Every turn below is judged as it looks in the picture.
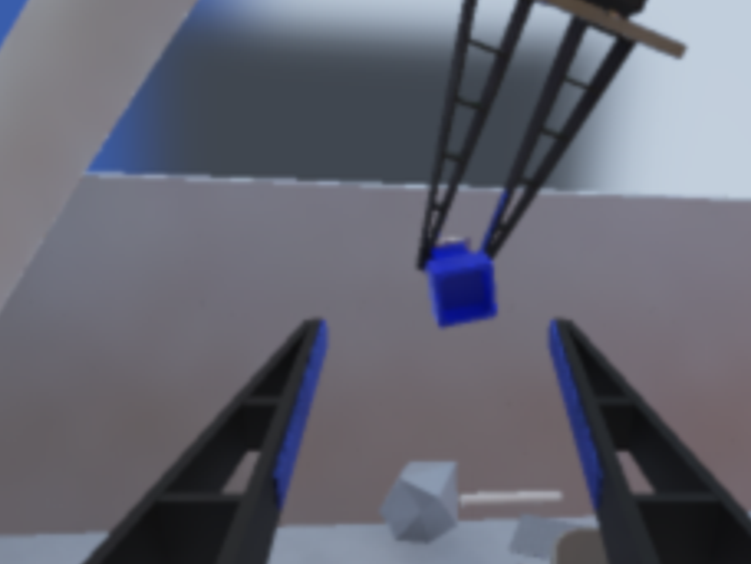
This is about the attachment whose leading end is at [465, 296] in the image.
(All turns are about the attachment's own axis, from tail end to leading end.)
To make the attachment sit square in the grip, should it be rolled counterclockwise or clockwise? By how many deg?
Clockwise, 27.5 deg

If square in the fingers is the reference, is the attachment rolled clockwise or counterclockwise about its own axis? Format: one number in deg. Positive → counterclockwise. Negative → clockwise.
27.5
